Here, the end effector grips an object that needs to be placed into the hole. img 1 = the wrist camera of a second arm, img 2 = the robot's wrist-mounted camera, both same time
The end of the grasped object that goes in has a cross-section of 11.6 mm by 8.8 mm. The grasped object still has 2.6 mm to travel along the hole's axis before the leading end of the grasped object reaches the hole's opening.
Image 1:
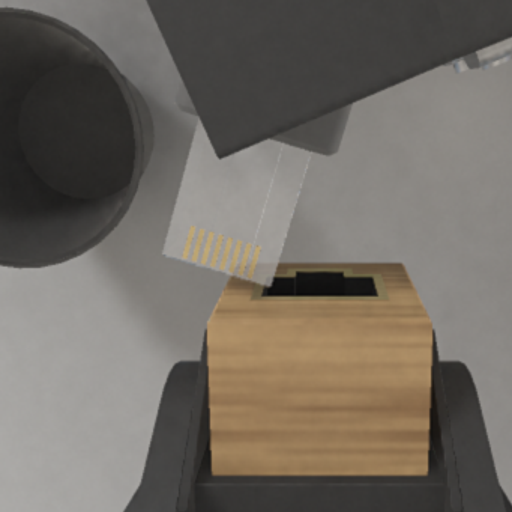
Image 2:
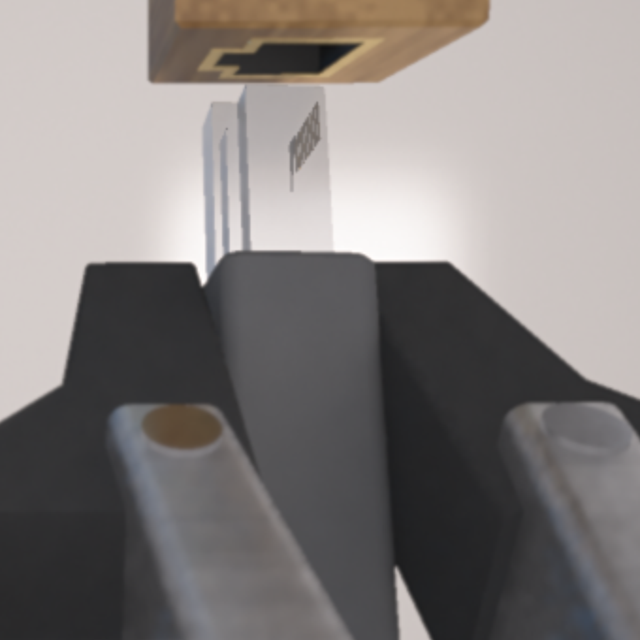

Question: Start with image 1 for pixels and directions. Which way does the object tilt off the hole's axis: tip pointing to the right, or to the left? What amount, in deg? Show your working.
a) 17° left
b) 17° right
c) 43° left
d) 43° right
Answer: Tip at [221, 264]
10 mm back along its center line: [246, 176]
If it were straight, that would be at [218, 172]
The difference has a component of 28.0 px to the right
At about 9.55 px/mm, that's 28.0 / 9.55 = 2.9 mm
Its back end leans asin(2.9 / 10) = 17° that way, so its tip points to the left
Answer: a
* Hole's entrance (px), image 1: [319, 286]
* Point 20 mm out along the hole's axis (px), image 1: [319, 101]
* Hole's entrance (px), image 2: [293, 59]
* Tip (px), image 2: [268, 114]
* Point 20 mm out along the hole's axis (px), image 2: [290, 318]
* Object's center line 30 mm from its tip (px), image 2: [283, 455]
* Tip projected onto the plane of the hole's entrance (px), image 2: [268, 84]
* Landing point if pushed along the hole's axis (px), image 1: [221, 287]

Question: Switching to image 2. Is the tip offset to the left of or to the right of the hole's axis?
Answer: Left

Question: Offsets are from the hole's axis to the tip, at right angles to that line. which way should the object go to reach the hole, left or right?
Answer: right
